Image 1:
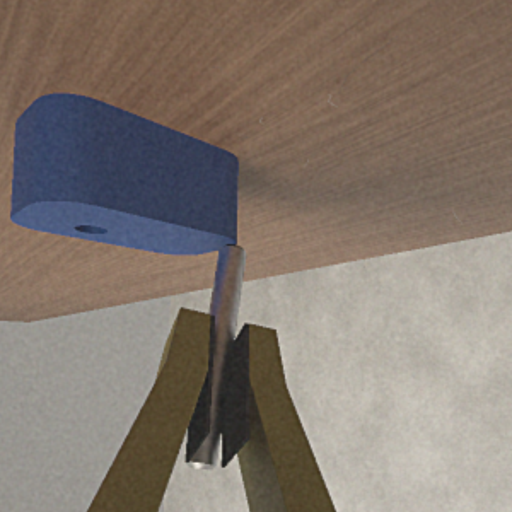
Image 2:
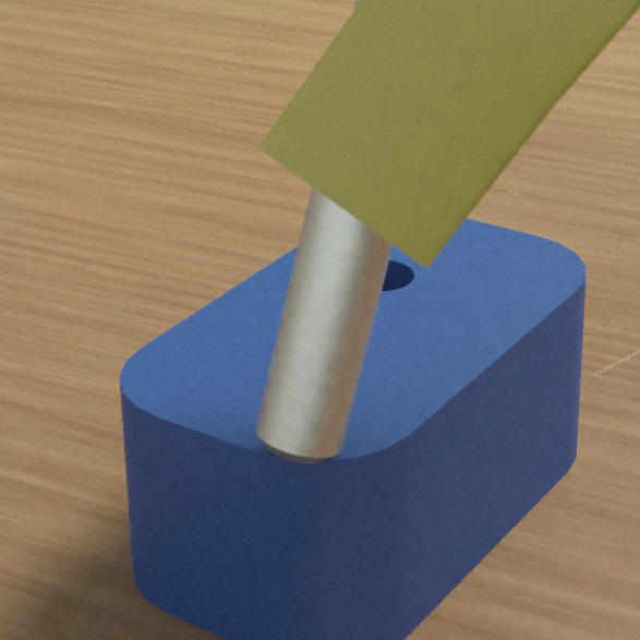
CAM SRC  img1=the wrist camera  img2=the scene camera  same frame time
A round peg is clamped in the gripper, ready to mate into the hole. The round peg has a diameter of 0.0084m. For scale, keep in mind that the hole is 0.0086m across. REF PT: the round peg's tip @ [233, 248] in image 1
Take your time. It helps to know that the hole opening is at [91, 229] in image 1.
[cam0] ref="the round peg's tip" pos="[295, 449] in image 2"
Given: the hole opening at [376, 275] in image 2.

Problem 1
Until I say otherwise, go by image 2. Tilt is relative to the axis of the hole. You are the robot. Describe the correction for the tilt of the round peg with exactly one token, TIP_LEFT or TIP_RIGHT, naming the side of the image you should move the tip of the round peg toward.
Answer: TIP_RIGHT
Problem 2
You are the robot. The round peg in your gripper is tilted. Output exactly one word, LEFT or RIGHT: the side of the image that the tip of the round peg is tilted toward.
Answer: LEFT
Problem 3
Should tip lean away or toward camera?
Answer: away
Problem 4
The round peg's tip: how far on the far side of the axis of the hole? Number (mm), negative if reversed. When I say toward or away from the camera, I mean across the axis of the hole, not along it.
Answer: -39.5
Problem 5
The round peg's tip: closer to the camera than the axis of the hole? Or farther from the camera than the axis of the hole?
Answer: closer
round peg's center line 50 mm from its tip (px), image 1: [207, 417]
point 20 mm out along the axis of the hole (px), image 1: [88, 304]
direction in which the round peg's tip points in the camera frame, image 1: [0.13, -0.94, 0.31]
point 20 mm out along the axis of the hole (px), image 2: [376, 112]
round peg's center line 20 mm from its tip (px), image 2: [343, 252]
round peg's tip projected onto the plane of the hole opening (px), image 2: [296, 458]
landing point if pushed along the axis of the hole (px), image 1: [233, 245]
